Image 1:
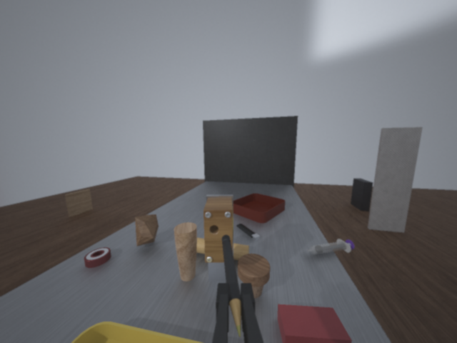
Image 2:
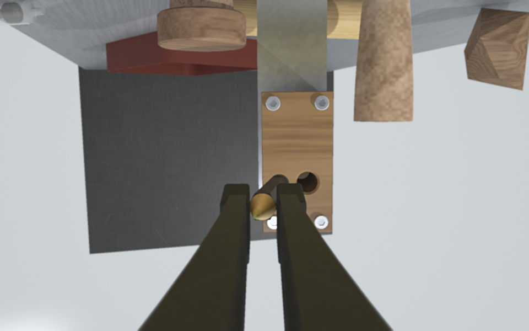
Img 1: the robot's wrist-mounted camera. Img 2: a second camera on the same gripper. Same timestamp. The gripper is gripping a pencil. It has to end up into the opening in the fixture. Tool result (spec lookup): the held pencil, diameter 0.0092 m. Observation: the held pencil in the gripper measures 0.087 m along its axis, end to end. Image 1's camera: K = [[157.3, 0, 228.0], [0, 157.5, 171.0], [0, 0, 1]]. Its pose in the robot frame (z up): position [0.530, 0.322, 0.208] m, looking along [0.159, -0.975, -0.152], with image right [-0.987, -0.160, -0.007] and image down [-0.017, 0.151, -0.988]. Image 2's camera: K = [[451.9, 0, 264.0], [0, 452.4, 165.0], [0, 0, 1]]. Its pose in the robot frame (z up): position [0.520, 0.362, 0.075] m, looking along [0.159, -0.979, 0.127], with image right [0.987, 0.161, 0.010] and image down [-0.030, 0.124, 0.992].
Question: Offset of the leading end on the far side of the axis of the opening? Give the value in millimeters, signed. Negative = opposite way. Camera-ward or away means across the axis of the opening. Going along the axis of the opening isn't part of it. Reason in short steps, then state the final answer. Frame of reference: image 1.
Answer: Leading end at x=225, y=237, opening at x=214, y=229
Gap along the axis ≈ 14.3 mm
Pushed straight in, it lands at x=225, y=231
Its miss has a component of 0.3 px further from the camera
Scale that way ≈ 0.79 px/mm
Offset = 0.3 / 0.79 = 0.4 mm
So: 0.4

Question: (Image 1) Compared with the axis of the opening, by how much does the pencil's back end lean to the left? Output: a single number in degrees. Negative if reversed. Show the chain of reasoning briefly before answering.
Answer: Leading end at x=225, y=237
50 mm back along its center line: x=231, y=277
If it were straight, that would be at x=225, y=274
The difference has a component of 6.5 px to the right
At about 1.27 px/mm, that's 6.5 / 1.27 = 5.1 mm
Its back end leans asin(5.1 / 50) = 6° that way, so its leading end points to the left
So: -6

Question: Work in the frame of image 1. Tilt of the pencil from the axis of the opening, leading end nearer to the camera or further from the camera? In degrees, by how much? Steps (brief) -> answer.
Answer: If it were straight, the pencil would be seen about 32° from end-on
It's seen about 36° from end-on
Its back end leans 36 - 32 = 4° further from the camera, so its leading end points nearer to the camera
So: Nearer, 4°

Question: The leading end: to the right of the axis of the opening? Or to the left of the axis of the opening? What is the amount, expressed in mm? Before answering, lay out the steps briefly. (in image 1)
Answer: Leading end at x=225, y=237, opening at x=214, y=229
Gap along the axis ≈ 14.3 mm
Pushed straight in, it lands at x=225, y=231
Its miss has a component of 11.7 px to the right
Scale that way ≈ 0.84 px/mm
Offset = 11.7 / 0.84 = 13.9 mm
So: Right, 13.9 mm
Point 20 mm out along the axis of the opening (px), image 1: x=212, y=239
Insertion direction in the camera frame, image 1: [-0.01, -0.15, 0.99]
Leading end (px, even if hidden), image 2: x=279, y=184
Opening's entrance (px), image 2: x=307, y=182
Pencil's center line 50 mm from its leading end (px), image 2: x=268, y=198
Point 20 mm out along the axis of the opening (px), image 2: x=311, y=189
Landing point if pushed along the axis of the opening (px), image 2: x=278, y=179
